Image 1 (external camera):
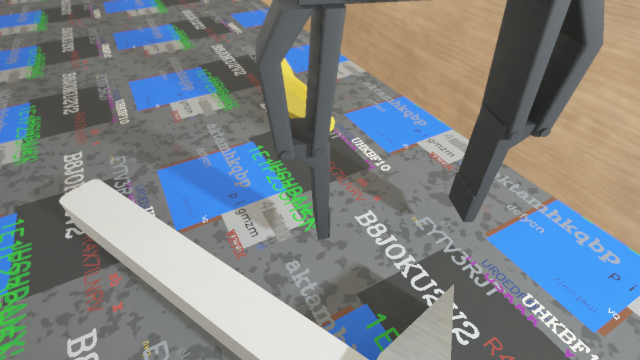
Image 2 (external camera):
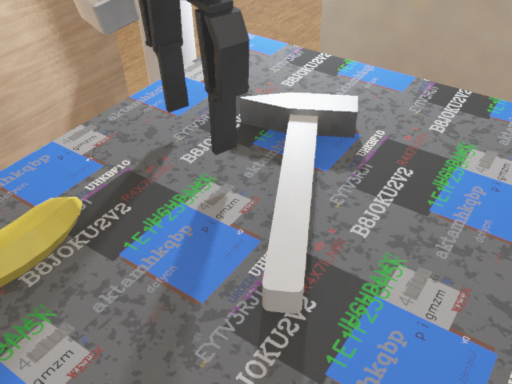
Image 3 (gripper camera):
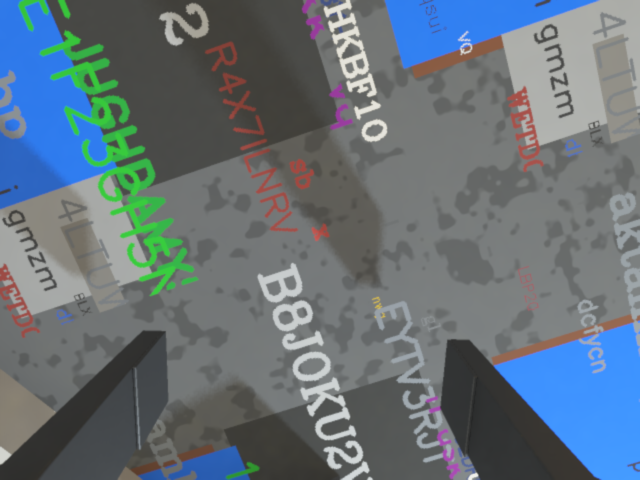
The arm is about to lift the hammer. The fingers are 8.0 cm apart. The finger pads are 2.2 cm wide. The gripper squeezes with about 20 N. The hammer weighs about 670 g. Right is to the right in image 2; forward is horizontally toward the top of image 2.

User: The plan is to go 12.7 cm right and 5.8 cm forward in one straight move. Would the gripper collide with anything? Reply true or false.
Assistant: true
